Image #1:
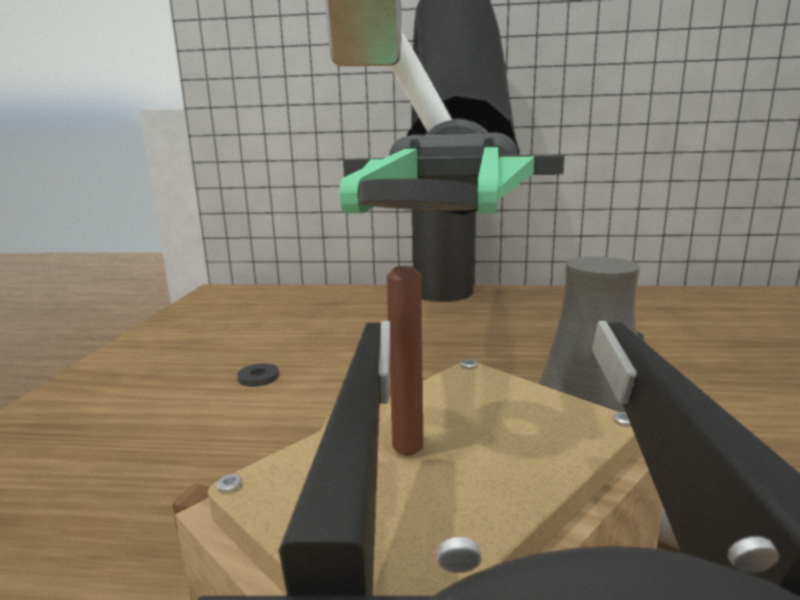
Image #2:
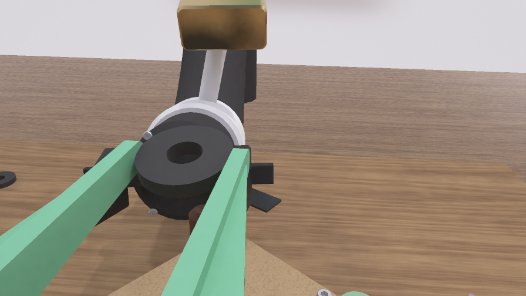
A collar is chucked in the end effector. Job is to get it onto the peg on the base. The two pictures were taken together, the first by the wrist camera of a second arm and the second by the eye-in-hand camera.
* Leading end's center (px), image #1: [418, 206]
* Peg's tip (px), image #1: [403, 268]
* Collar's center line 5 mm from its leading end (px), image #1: [419, 186]
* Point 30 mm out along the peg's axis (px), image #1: [400, 152]
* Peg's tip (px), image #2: [202, 208]
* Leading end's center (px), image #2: [187, 165]
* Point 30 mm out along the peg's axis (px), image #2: [198, 126]
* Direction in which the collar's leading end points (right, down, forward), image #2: [0.04, 0.80, 0.60]
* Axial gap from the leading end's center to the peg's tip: 17 mm
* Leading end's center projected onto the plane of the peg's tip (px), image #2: [189, 208]
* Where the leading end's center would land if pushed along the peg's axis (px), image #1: [419, 268]
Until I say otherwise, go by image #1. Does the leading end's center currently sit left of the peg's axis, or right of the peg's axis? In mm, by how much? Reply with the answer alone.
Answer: Right, 4 mm
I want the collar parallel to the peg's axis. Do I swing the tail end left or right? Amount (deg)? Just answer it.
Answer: Left, 3°
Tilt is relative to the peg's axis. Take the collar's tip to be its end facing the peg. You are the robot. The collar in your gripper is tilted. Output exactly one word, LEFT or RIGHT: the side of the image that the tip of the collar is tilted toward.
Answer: LEFT
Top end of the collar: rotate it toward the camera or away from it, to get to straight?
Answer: Toward
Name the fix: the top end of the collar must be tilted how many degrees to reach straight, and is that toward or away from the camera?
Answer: 12 degrees toward the camera
